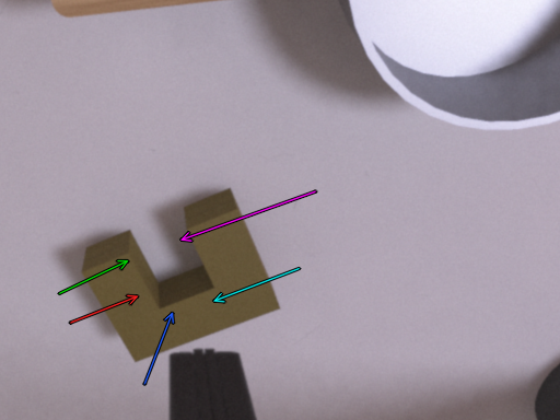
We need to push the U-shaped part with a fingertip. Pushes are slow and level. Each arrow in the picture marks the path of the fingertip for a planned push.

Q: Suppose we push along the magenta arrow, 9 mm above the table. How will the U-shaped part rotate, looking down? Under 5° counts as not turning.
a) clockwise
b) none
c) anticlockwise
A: c
